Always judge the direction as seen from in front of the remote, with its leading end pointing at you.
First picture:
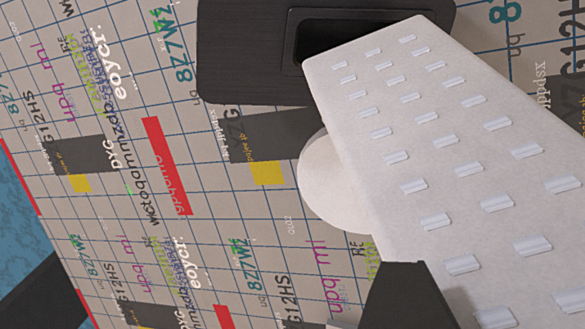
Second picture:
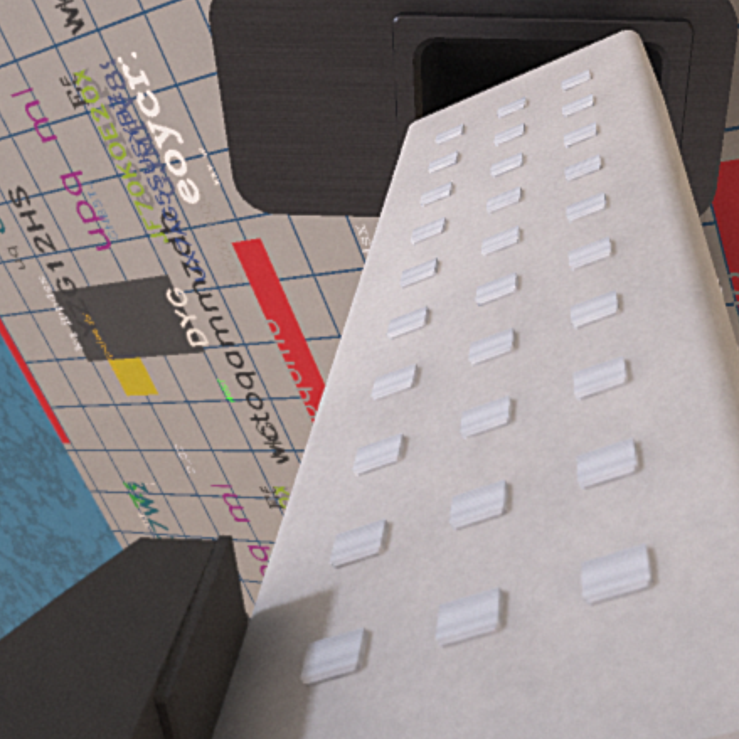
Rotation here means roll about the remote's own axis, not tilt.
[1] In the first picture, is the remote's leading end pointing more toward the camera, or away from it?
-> away
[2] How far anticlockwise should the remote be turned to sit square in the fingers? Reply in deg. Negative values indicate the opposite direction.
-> 25.3
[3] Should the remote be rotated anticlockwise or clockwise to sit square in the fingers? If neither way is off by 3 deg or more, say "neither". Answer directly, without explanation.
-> anticlockwise
